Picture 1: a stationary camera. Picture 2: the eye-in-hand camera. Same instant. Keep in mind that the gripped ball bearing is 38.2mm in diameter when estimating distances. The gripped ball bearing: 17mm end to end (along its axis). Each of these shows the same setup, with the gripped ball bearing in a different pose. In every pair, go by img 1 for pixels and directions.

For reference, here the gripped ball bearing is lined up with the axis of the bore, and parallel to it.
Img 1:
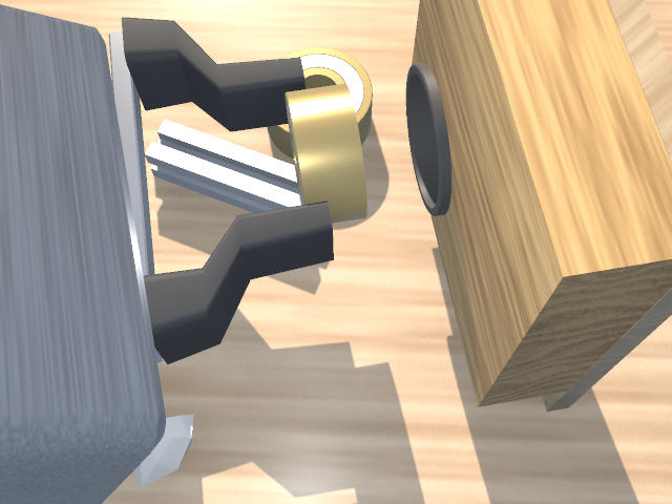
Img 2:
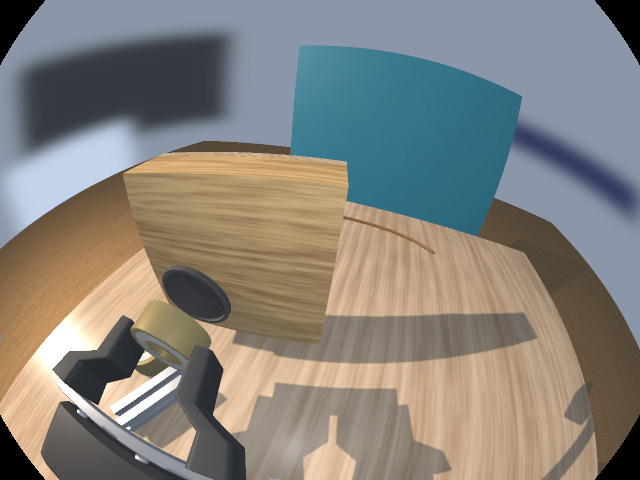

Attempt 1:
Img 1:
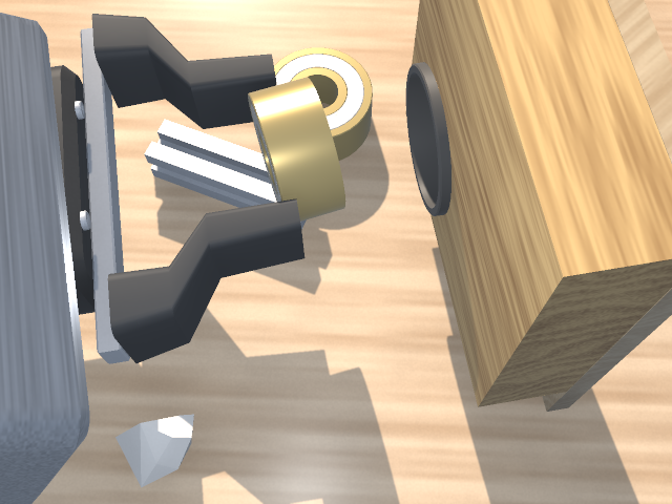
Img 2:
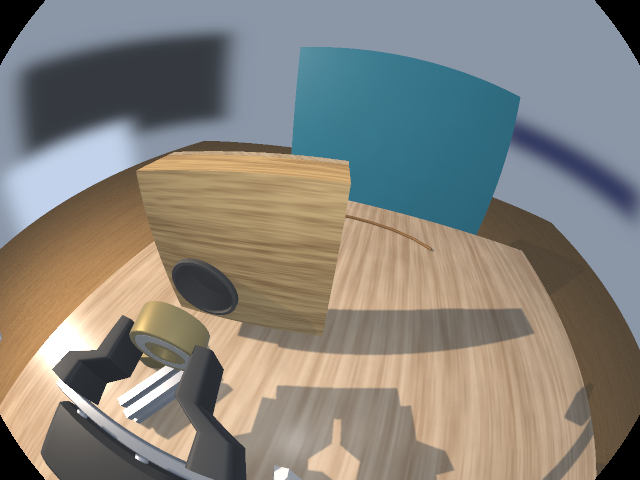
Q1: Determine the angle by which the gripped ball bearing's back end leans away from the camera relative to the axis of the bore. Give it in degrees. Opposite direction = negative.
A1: -3
